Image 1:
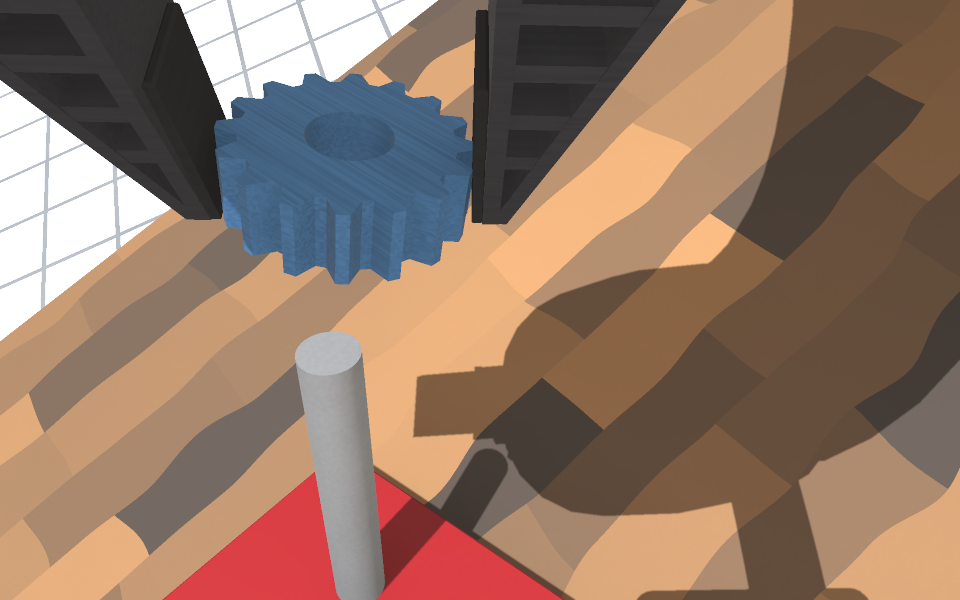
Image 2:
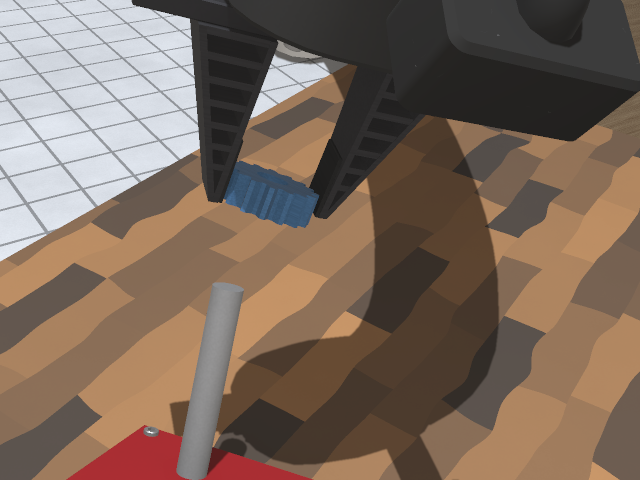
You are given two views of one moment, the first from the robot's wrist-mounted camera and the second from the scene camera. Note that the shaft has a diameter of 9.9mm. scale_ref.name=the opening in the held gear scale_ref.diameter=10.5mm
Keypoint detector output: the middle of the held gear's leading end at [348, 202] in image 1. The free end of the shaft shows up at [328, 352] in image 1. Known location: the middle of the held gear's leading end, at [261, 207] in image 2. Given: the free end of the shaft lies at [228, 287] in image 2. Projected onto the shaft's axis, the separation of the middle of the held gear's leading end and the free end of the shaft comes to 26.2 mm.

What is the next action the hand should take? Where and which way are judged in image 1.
Tilt the held gear's back end 5° left and 8° farther from the camera, pivoting on its leading end. Move the held gear 5.0 mm left and 1.9 mm farther from the camera. Then guide it straight on.
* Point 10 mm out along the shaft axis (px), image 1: [321, 299]
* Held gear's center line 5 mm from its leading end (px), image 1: [349, 169]
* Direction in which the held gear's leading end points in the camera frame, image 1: [-0.15, 0.71, 0.69]
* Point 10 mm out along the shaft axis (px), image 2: [234, 255]
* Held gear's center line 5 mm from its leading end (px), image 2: [267, 192]
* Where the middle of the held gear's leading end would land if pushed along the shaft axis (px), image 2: [245, 289]
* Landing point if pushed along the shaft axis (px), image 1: [363, 356]
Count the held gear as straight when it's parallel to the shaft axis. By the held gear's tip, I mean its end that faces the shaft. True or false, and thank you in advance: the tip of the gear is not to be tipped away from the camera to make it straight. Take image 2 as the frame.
True
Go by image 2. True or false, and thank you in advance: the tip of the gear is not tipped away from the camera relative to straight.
False
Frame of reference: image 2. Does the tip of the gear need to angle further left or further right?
Further right
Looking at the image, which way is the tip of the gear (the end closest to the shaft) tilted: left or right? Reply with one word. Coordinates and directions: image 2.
left
